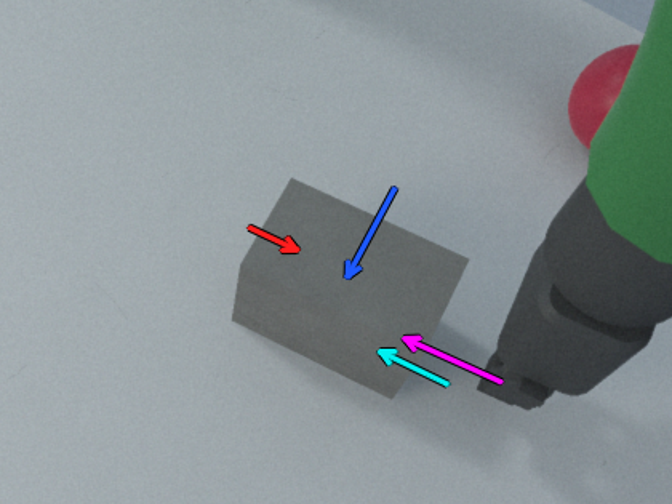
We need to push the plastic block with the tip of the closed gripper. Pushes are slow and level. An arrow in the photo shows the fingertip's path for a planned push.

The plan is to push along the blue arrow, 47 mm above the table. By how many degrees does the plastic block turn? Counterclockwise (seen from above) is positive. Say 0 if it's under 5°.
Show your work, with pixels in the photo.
The push goes from (394, 188) to (347, 276).
In the photo, it goes mostly down.
The center of mass is at (343, 291). Projected to the push's height, it's at (347, 281).
The push's line passes through the center of mass.
Pushing down, through the center of mass, slides it with almost no turn.
Answer: 0
